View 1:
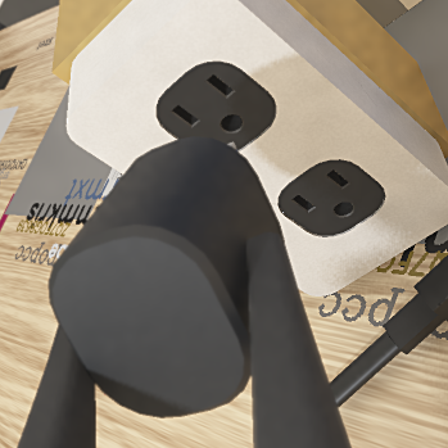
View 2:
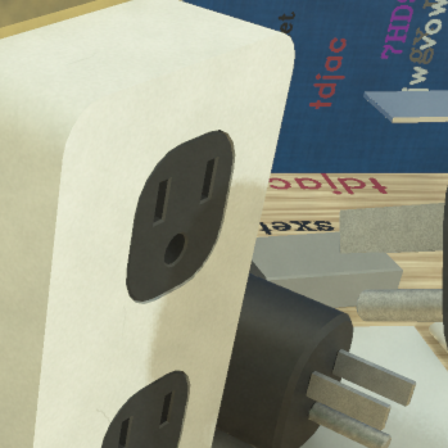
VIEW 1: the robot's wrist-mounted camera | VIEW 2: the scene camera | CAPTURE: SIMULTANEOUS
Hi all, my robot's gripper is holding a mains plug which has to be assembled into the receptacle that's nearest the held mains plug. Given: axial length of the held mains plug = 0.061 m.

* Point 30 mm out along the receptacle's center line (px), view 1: [226, 191]
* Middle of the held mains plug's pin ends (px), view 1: [220, 183]
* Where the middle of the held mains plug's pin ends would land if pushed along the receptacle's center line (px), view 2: [192, 193]
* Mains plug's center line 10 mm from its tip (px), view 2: [427, 264]
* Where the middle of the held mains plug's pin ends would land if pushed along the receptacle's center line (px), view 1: [210, 98]
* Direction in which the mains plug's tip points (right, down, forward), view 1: [0.25, -0.45, 0.86]
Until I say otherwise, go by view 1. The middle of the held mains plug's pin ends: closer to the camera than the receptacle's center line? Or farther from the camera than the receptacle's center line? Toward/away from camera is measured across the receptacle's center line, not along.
Closer
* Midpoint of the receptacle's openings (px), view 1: [216, 112]
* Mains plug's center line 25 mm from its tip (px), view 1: [196, 232]
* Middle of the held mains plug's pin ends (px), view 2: [363, 266]
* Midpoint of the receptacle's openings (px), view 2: [181, 218]
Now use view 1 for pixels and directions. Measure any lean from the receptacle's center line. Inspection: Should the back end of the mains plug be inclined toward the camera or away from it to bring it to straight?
The back end should be inclined 21° away from the camera.
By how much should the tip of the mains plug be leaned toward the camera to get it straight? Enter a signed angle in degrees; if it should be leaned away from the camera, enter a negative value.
21°
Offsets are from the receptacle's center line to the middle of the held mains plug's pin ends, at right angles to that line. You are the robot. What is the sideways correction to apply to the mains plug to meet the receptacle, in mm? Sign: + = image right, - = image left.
+1.1 mm
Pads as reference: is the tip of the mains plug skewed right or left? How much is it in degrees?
5° right
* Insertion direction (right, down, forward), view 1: [-0.04, -0.72, 0.69]
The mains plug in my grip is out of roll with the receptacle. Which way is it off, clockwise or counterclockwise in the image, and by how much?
Clockwise, by 18°.
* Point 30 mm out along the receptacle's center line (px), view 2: [338, 289]
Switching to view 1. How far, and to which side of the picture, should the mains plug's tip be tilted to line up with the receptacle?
14° to the left
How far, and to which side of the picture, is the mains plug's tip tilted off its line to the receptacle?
14° to the right
